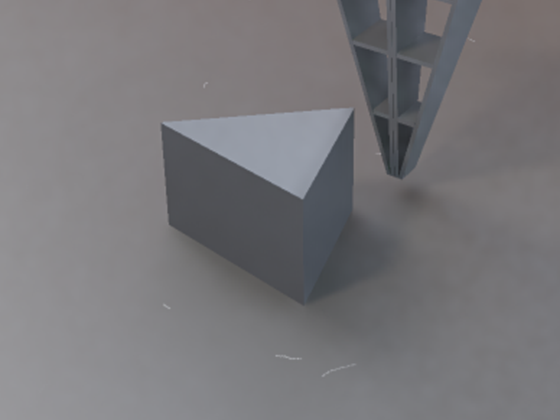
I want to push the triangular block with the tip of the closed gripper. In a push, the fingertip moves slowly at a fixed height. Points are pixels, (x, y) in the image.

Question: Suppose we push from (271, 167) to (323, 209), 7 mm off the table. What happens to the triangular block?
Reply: It slides, and turns clockwise by about 35° (seen from above).
